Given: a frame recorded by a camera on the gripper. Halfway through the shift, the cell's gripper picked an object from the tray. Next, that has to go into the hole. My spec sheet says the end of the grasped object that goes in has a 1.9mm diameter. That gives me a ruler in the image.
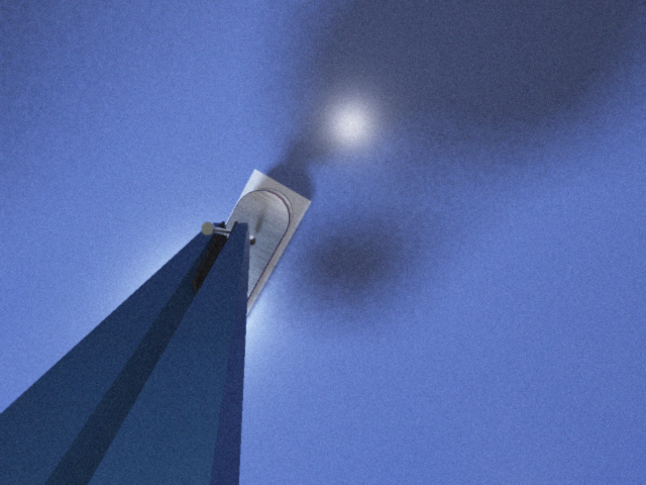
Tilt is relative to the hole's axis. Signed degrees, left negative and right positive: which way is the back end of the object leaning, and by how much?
-12°
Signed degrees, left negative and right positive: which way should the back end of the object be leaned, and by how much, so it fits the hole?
+12°
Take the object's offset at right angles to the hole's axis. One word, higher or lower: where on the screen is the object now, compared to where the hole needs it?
higher
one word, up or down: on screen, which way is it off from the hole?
up
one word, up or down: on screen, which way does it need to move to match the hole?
down
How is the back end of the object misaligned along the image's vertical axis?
Tilted up
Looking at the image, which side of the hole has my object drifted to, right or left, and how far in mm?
Right, 1 mm
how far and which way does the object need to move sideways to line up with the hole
1 mm left
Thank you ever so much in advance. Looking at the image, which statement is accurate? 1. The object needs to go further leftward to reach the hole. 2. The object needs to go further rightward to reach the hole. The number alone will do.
1
